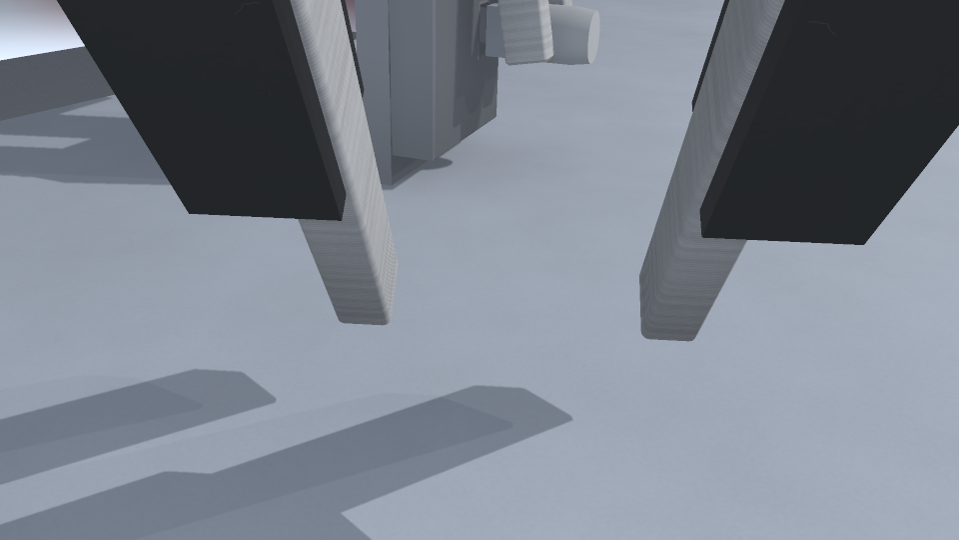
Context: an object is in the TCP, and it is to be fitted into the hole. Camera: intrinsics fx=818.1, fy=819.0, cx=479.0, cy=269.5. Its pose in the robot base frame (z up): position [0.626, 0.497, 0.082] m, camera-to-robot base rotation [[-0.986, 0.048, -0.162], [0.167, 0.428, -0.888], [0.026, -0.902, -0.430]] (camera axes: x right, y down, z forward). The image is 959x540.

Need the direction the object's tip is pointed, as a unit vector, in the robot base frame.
[0.86, -0.51, 0.00]
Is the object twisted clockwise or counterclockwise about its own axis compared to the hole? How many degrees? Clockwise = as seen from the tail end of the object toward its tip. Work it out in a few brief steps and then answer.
Across its tip, its midline runs from (490, 53) to (492, 3)
Matched to the hole, that would run from (490, 53) to (492, 3)
So it's rolled about 0°
Final answer: 0°
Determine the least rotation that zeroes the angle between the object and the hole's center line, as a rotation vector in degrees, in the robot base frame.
[0, 0, 0]
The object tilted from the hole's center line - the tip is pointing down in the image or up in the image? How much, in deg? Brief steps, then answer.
Tip at (491, 28)
30 mm back along its center line: (585, 36)
If it were straight, that would be at (585, 37)
The difference has a component of 0.3 px up in the image
At about 3.48 px/mm, that's 0.3 / 3.48 = 0.1 mm
Its tail end leans asin(0.1 / 30) = 0° that way
Final answer: 0°
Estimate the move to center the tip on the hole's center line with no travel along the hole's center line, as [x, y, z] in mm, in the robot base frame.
[0.0, 0.0, 0.0]
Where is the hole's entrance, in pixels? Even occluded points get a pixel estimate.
(485, 28)
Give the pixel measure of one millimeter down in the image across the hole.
3.3
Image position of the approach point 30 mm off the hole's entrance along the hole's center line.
(579, 36)
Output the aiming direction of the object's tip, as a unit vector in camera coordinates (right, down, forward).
[-0.93, -0.17, 0.31]
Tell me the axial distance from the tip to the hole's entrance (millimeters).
1.8 mm
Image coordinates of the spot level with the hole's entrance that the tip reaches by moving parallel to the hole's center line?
(485, 28)
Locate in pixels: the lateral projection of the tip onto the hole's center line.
(491, 28)
